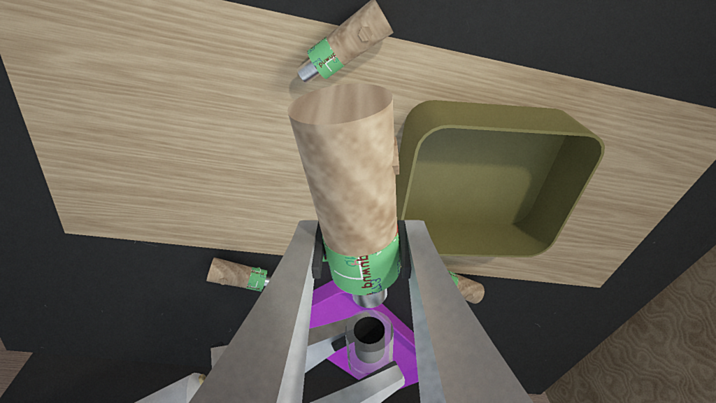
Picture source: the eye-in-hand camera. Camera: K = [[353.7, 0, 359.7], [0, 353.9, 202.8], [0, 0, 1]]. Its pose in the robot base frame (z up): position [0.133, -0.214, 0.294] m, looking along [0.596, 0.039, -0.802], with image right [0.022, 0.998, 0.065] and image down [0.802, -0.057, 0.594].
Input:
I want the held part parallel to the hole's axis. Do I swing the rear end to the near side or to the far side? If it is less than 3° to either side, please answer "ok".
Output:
ok
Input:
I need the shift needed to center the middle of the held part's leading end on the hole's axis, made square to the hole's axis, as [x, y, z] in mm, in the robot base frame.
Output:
[0.0, -0.4, -3.2]
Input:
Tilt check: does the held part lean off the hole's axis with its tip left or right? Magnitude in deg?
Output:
right, 5°
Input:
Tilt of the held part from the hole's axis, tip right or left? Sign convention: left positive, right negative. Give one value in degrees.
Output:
-5
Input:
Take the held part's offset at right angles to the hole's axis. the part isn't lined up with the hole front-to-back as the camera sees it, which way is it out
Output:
forward, toward the camera
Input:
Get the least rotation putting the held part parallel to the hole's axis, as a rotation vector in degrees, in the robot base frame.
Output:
[0, 0, -5]
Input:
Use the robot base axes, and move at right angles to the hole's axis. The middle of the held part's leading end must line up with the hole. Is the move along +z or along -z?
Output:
-z
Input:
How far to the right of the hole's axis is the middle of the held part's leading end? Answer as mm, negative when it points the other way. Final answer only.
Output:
0.6
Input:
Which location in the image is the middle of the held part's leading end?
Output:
(369, 294)
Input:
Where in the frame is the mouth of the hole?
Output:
(369, 329)
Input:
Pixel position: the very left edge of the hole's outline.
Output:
(353, 330)
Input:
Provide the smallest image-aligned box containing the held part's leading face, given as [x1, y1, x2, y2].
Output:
[353, 281, 386, 308]
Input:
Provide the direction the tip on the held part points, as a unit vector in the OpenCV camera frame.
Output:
[0.12, 0.80, 0.59]
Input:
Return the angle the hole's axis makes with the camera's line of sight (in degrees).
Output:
34°
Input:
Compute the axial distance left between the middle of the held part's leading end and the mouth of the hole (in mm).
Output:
26.8 mm
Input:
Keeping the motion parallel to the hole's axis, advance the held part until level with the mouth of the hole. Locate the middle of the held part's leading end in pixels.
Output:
(370, 336)
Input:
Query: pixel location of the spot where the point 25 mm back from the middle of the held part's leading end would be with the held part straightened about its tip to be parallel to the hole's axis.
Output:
(368, 244)
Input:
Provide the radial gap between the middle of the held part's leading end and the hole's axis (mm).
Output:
3.2 mm
